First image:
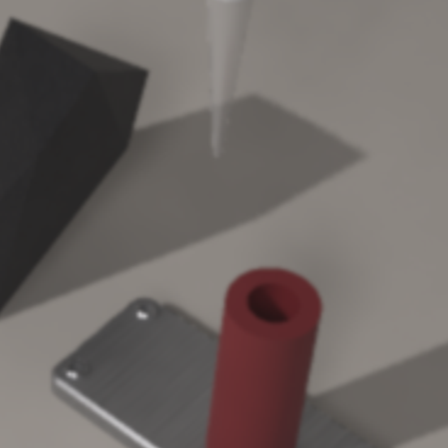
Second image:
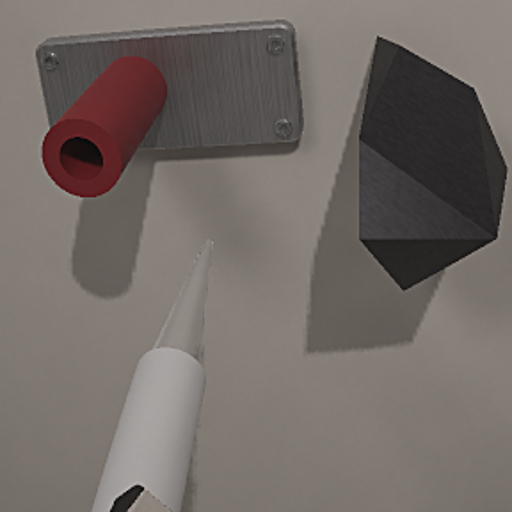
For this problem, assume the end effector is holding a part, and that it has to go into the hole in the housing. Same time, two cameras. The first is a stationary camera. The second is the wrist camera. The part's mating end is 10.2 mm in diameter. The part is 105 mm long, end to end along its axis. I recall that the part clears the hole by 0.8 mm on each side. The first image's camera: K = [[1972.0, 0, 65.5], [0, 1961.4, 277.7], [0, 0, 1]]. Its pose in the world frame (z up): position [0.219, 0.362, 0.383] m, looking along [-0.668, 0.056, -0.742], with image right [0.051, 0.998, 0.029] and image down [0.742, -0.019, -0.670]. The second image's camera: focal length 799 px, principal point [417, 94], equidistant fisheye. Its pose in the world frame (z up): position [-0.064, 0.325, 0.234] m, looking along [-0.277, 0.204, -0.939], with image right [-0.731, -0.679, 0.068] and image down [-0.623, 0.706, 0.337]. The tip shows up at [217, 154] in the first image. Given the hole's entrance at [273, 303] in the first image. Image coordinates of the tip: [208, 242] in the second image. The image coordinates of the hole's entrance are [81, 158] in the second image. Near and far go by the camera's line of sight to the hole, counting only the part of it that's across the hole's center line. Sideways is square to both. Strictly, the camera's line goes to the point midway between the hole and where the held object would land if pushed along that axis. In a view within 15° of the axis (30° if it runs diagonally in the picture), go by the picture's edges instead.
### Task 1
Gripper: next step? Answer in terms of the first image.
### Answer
Move the part 17.0 mm to the right and 33.3 mm toward the viewer. Then push it straight in.
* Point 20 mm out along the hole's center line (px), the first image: [283, 241]
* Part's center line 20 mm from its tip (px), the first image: [222, 90]
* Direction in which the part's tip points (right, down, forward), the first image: [0.00, 0.67, 0.74]
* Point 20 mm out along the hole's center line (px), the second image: [54, 195]
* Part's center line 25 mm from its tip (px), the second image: [192, 300]
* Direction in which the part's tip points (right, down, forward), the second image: [-0.09, -0.32, 0.94]
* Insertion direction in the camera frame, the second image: [-0.07, -0.34, 0.94]
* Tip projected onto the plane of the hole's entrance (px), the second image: [215, 221]
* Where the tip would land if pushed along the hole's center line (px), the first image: [213, 187]
